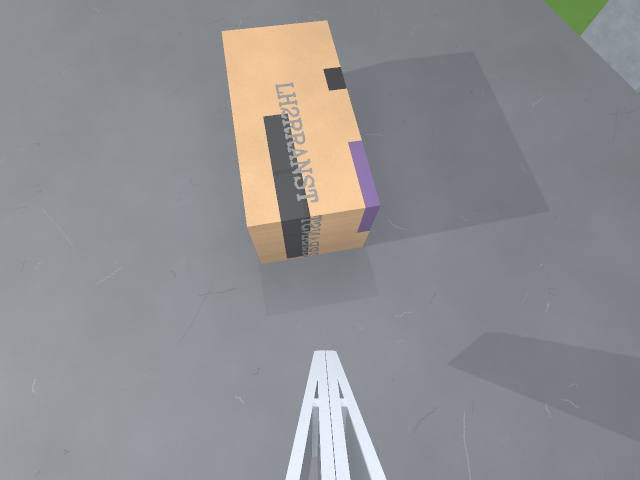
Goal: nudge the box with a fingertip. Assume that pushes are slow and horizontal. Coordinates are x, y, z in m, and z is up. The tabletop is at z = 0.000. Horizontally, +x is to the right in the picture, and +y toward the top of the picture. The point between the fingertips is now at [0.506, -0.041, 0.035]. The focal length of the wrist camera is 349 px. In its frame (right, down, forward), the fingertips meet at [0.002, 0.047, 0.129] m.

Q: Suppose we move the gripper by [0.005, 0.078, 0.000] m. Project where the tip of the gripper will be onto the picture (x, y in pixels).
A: [335, 184]

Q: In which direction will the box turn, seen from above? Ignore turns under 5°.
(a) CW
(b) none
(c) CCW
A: c

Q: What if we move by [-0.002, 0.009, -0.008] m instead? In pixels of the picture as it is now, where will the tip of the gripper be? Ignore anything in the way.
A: [318, 343]
